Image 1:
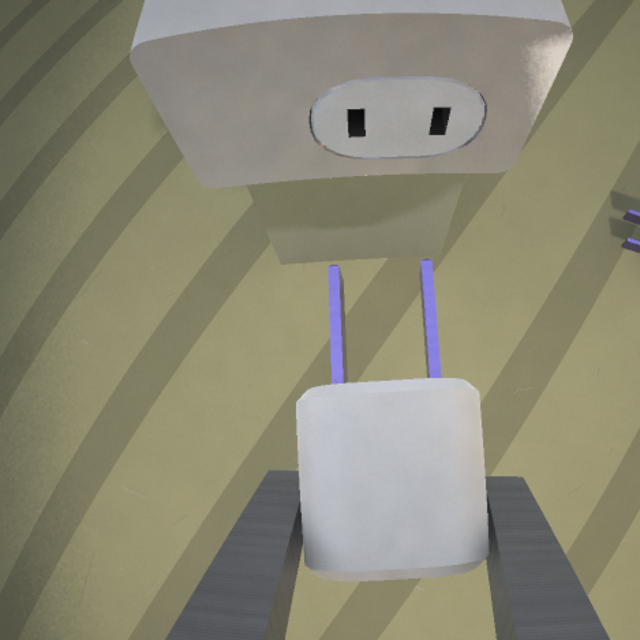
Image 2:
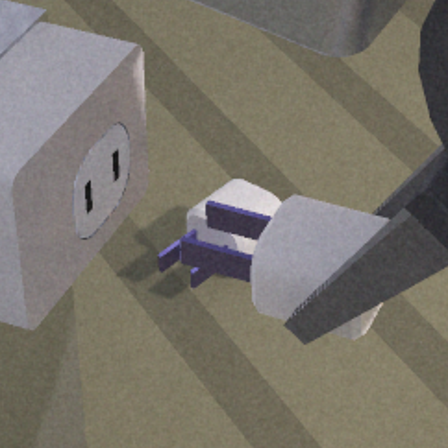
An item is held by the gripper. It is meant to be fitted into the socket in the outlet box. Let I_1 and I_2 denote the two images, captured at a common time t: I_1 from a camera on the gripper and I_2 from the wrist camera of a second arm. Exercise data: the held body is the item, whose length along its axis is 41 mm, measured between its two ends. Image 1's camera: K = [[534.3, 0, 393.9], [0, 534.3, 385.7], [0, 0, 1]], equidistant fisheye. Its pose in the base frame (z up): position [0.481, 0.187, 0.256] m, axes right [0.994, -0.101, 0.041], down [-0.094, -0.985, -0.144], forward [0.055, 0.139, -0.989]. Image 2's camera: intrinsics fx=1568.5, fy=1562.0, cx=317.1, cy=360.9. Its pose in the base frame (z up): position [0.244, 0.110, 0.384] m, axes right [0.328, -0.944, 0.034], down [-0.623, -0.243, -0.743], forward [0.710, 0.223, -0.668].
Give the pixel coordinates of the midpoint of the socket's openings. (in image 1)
(398, 121)
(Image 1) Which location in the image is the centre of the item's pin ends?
(380, 268)
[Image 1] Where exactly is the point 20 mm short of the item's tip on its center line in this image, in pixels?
(388, 409)
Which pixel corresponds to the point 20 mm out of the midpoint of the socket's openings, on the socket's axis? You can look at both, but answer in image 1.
(408, 238)
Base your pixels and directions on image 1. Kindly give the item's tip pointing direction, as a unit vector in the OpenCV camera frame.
[-0.06, -0.99, 0.14]
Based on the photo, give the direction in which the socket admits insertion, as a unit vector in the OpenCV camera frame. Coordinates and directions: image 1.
[-0.07, -0.99, 0.14]
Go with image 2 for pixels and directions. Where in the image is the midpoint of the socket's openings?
(102, 181)
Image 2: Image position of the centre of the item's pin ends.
(193, 231)
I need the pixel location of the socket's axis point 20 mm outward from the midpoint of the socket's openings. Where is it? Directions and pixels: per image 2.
(188, 203)
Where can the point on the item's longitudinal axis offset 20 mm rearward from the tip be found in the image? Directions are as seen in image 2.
(282, 255)
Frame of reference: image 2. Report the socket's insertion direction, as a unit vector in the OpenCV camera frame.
[-0.93, -0.26, 0.25]
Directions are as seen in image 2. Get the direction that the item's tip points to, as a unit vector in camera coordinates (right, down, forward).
[-0.93, -0.27, 0.25]
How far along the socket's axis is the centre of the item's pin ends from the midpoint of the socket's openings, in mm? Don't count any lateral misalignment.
23.0 mm
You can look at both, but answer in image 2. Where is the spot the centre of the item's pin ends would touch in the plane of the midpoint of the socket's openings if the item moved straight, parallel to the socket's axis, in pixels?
(94, 204)
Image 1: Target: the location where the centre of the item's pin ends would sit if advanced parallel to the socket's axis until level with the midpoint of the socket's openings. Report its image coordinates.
(372, 135)
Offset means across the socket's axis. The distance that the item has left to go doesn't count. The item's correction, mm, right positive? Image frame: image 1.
4.2 mm
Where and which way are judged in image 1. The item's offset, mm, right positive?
-4.2 mm
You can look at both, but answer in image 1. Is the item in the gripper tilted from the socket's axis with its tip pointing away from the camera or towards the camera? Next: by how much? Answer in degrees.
0.0°
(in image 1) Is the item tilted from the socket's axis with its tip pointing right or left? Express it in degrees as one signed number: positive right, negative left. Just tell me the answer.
0.5
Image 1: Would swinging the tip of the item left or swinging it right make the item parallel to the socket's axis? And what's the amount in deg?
0.5° left
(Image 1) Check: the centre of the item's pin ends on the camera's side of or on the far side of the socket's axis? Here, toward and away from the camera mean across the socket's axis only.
Far side
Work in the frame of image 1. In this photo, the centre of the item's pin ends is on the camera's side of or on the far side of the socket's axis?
Far side
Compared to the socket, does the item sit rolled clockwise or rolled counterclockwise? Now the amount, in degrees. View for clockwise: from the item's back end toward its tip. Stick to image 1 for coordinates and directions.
3.1° counterclockwise
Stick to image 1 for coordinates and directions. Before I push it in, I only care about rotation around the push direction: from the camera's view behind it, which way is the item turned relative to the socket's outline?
Counterclockwise
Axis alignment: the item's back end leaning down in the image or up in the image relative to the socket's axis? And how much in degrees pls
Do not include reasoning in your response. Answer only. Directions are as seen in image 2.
0.3° down
